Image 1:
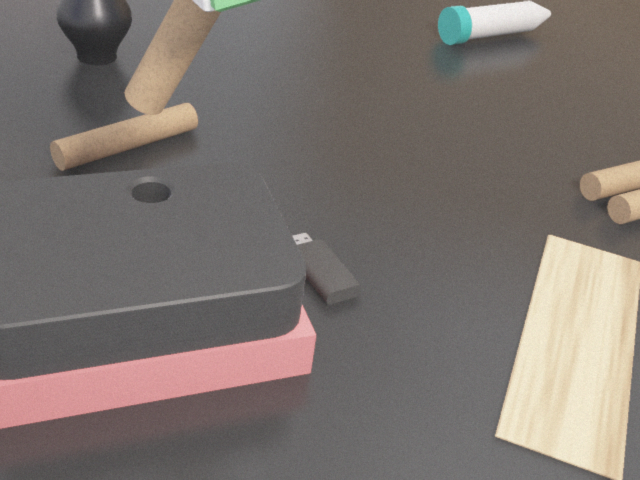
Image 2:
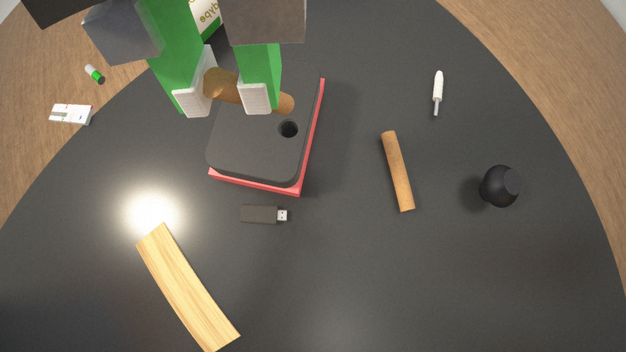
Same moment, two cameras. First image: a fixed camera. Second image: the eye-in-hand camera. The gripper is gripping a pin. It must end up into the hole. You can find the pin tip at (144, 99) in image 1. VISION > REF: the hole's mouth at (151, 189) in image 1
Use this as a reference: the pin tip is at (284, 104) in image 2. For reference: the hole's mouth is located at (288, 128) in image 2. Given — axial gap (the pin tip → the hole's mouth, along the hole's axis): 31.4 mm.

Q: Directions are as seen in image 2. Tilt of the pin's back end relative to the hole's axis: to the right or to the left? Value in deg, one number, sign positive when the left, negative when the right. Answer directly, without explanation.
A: 22.7
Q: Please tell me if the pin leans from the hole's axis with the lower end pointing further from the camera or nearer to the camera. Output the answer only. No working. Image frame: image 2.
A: Further
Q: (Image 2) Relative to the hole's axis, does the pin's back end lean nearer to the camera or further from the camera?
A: Nearer
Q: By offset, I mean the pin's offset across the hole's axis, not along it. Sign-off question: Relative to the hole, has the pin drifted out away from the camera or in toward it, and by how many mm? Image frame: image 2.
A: Out away from the camera, 1.5 mm
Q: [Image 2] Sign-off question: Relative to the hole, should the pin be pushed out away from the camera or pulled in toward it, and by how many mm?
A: In toward the camera, 1.5 mm
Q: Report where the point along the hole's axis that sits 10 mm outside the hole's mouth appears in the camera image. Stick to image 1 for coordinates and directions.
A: (150, 162)
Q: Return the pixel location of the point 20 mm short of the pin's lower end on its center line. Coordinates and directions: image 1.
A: (173, 48)
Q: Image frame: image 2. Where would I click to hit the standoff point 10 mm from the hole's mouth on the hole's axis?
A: (287, 122)
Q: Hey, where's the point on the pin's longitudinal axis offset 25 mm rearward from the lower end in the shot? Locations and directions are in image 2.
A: (262, 97)
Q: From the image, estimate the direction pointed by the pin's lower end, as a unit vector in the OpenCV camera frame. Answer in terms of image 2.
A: [0.33, -0.10, 0.94]
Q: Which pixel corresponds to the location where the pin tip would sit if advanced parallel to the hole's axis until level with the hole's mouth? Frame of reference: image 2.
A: (289, 126)
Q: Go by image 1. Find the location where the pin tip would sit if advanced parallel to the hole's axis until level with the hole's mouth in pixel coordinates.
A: (146, 190)
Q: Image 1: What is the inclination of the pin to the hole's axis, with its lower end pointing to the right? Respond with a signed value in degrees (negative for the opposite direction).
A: -24.0
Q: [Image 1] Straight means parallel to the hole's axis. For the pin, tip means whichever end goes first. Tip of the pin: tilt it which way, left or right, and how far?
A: 24.0° to the right
